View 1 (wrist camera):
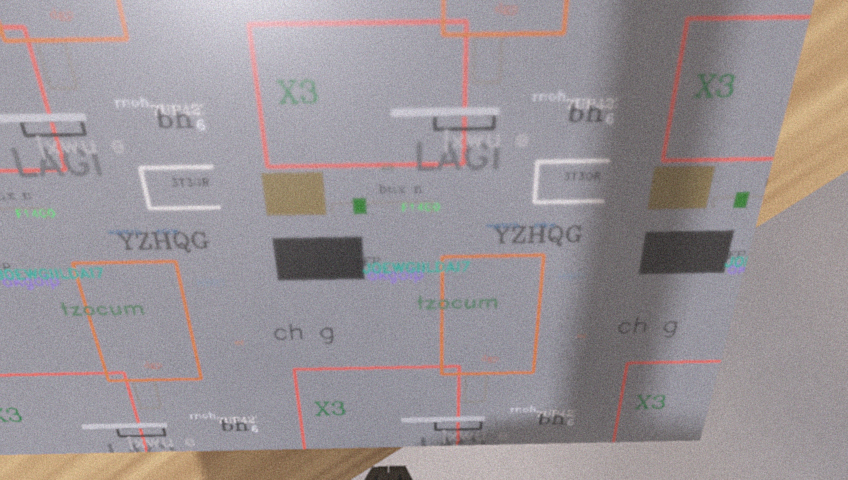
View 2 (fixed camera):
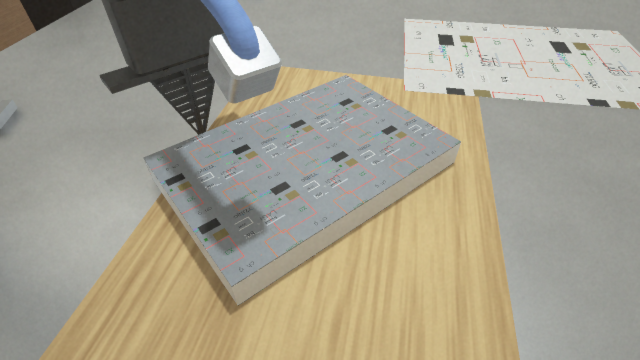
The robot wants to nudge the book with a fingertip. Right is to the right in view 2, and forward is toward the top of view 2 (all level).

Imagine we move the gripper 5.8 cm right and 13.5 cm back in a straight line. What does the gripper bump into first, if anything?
The book
